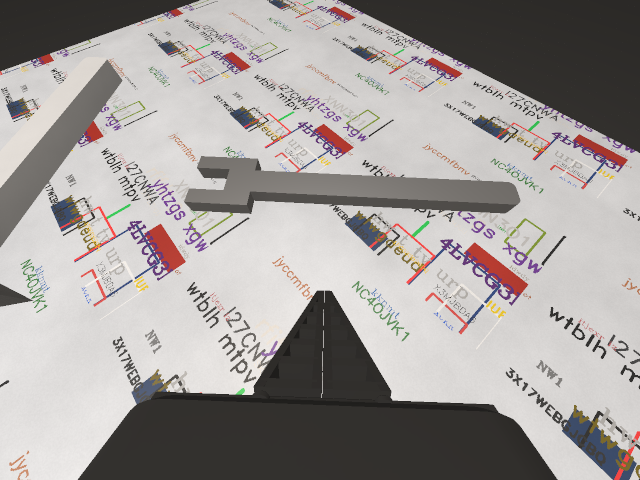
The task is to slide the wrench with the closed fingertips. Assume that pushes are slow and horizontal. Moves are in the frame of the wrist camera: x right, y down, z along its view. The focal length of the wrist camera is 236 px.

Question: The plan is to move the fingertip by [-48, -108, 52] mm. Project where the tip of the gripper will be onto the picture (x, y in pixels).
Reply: [261, 146]

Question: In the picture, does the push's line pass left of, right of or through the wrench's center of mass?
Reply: Left of it

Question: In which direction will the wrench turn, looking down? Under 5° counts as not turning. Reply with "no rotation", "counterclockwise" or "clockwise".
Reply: clockwise

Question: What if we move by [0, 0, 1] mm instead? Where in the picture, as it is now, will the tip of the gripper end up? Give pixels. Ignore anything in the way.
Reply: [324, 298]

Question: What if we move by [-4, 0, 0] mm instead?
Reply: [317, 298]

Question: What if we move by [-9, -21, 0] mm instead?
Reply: [309, 262]

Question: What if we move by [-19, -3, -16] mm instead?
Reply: [287, 301]

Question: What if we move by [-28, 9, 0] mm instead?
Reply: [275, 314]
